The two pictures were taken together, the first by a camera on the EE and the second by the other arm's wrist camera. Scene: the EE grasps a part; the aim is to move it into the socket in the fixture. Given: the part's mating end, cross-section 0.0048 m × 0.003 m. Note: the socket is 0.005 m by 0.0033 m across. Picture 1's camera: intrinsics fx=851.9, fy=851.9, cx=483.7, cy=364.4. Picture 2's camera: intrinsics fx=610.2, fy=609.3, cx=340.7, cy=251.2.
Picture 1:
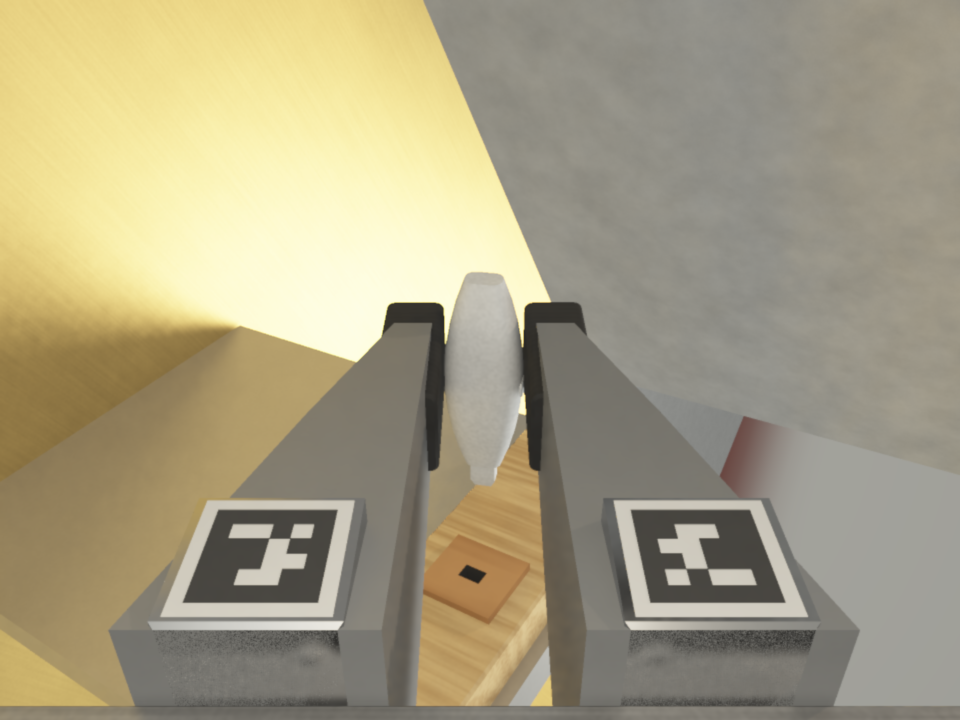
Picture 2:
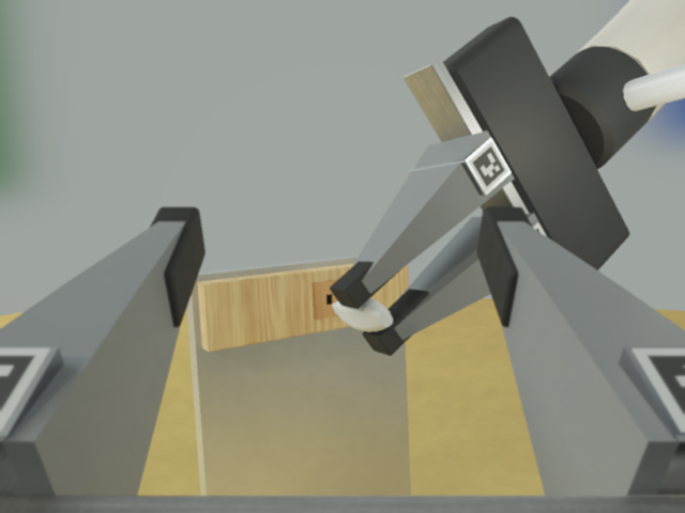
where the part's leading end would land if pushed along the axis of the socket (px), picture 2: [315, 301]
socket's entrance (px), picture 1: [472, 574]
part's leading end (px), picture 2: [335, 307]
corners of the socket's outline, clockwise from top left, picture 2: [326, 294], [332, 293], [332, 304], [326, 305]
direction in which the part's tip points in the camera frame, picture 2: [-0.44, -0.01, 0.90]
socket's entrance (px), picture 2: [329, 299]
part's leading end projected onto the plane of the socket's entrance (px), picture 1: [491, 549]
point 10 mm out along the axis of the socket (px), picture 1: [467, 539]

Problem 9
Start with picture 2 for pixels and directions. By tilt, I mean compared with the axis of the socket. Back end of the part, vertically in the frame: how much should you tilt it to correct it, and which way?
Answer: 2°, down

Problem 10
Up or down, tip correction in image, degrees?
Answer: Up 2°
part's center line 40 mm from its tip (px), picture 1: [483, 304]

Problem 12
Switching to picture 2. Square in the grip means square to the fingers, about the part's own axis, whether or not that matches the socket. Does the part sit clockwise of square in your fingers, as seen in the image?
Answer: Yes
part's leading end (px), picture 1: [483, 482]
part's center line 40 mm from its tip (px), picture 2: [379, 316]

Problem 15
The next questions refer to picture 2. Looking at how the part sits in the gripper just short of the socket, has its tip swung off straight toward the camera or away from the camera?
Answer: Its tip has swung 5° away from the camera.

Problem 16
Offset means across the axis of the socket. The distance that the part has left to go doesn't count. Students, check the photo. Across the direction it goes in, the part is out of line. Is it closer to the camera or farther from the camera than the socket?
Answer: Closer

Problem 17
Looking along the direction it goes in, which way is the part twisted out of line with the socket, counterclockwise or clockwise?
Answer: It's twisted 22° counterclockwise out of line.

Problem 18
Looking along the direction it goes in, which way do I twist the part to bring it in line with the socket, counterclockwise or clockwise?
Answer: Twist it 22° clockwise.
